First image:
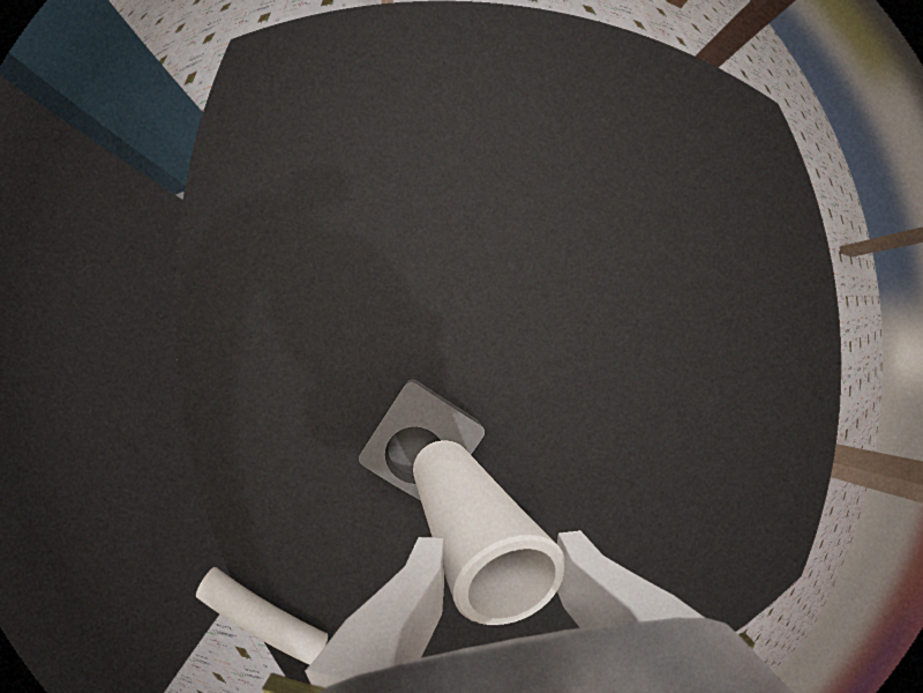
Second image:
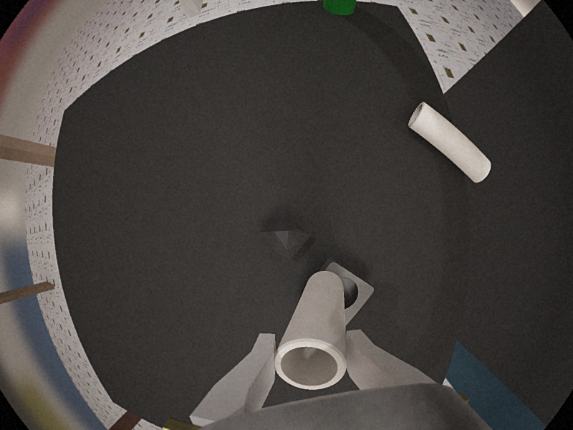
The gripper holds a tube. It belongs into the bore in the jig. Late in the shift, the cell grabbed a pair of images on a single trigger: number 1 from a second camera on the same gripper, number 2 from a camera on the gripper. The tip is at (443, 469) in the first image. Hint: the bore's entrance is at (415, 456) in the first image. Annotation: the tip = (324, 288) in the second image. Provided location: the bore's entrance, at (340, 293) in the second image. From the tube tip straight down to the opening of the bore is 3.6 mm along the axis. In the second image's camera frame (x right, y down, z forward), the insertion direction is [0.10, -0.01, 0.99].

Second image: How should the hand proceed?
Tilt the tube's back end 7° to the right, pivoting on its tip. Shift the tube 13.8 mm to the right and 12.6 mm away from the viewer. Then push it straight in.
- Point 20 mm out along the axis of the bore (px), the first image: (414, 467)
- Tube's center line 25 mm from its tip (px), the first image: (451, 484)
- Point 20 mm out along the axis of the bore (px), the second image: (343, 301)
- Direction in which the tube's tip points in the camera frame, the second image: [0.23, -0.02, 0.97]
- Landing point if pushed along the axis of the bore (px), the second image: (324, 287)
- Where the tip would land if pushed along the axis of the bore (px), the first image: (443, 467)
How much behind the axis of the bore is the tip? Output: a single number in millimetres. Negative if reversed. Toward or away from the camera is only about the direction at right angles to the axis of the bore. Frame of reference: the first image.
7.9
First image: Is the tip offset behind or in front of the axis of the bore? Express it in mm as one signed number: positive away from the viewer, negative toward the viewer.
7.9
